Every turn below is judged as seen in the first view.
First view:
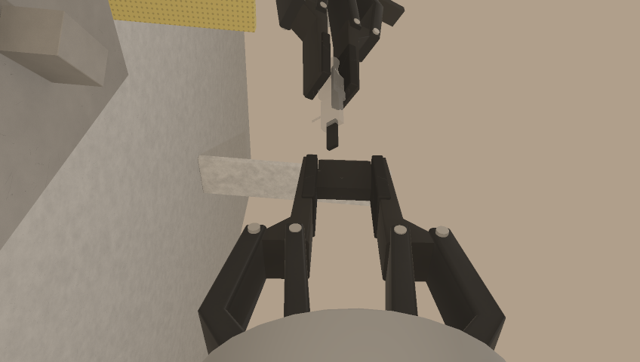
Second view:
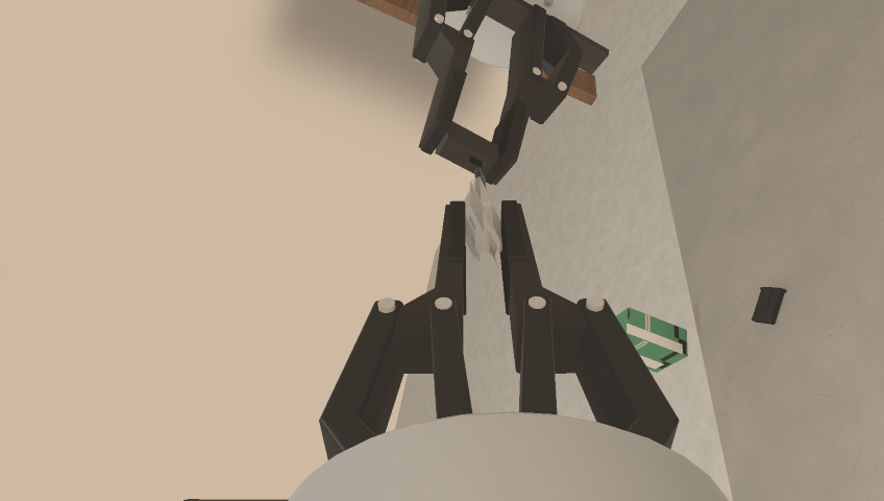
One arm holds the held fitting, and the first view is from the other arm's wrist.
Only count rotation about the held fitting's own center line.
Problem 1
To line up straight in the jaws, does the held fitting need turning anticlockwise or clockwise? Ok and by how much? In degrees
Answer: 23.2° anticlockwise
